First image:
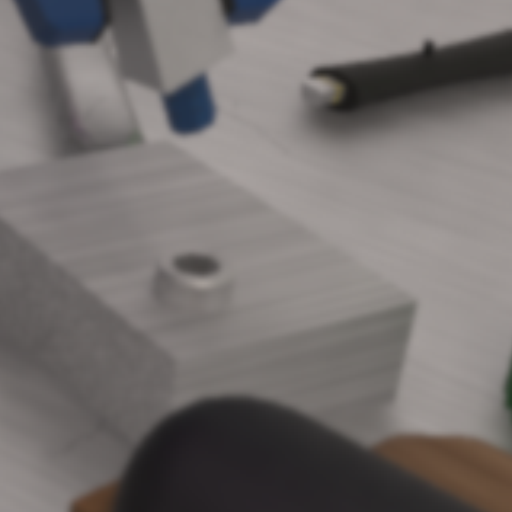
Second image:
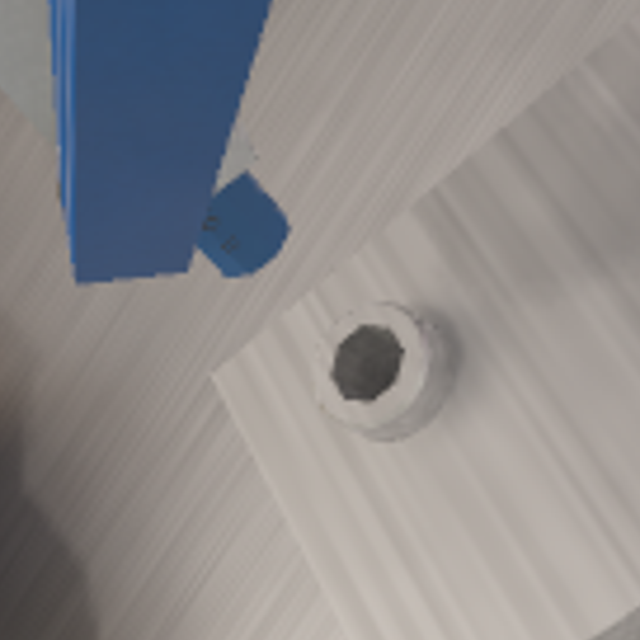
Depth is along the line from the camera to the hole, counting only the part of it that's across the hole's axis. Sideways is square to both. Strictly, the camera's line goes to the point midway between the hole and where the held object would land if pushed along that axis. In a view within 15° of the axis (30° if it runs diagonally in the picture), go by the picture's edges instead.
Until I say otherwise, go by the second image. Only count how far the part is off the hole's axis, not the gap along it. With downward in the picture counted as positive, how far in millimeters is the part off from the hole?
-3 mm
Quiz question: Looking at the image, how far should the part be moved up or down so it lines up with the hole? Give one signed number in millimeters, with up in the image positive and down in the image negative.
-3 mm
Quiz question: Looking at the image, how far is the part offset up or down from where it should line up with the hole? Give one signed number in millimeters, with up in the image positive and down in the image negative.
+3 mm
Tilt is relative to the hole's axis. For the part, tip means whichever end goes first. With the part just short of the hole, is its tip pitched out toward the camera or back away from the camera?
Out toward the camera
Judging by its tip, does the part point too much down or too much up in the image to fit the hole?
down
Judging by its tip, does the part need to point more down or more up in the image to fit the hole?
up
